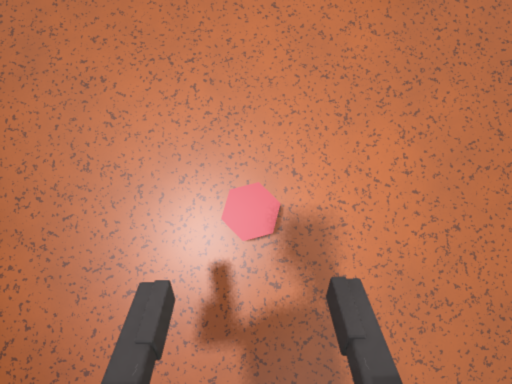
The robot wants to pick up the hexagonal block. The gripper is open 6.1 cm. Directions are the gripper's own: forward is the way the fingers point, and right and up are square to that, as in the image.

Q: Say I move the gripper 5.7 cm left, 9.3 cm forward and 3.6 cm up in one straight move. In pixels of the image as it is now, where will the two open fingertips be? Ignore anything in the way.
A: [101, 118] and [204, 117]

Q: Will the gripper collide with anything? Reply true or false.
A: false

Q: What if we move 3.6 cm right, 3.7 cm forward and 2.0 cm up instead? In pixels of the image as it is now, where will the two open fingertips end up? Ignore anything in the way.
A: [262, 192] and [392, 191]

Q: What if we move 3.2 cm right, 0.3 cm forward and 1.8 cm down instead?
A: [254, 306] and [390, 303]
